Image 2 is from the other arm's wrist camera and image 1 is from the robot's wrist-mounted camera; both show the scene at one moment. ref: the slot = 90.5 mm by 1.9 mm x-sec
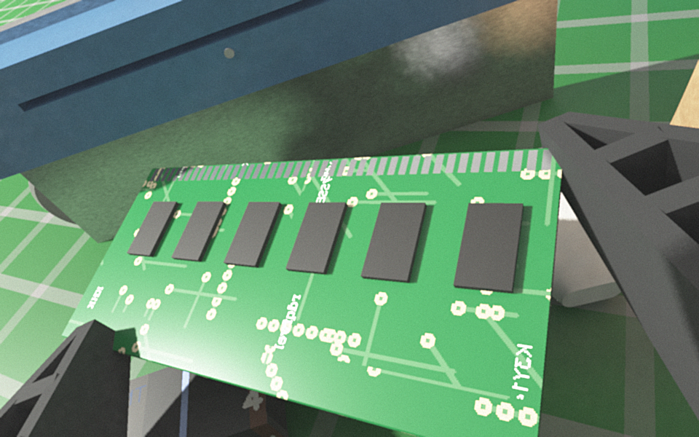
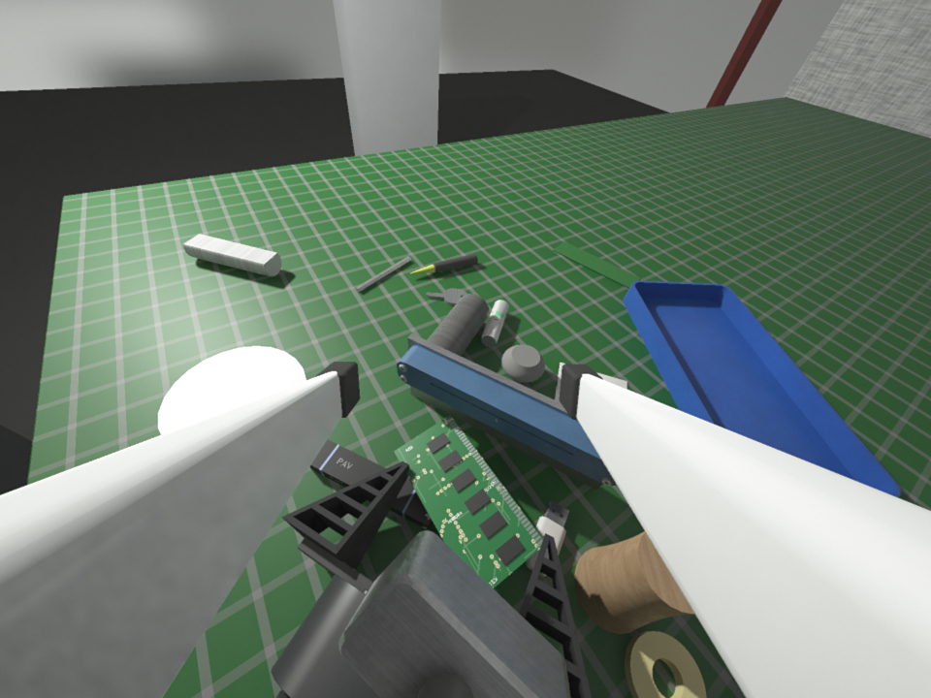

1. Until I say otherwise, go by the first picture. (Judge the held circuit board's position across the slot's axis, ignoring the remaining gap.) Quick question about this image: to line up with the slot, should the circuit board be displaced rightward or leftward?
It should be displaced leftward.

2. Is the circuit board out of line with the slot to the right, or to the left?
right

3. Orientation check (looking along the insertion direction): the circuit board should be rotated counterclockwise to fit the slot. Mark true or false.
False

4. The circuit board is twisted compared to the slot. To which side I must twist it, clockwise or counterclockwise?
Clockwise

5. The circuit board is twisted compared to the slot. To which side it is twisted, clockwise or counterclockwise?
Counterclockwise

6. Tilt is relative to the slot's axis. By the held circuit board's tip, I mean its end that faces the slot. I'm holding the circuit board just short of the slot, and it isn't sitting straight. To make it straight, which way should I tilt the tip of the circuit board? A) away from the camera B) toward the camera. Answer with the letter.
A

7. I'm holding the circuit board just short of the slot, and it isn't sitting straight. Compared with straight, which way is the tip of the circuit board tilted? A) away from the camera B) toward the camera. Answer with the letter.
B

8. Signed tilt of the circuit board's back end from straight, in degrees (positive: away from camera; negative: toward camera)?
+22°

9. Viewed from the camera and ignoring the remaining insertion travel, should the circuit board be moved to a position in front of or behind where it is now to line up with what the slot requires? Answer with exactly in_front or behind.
in_front

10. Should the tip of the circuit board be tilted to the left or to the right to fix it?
The tip should be tilted to the left.

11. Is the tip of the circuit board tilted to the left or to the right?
The tip is tilted to the right.
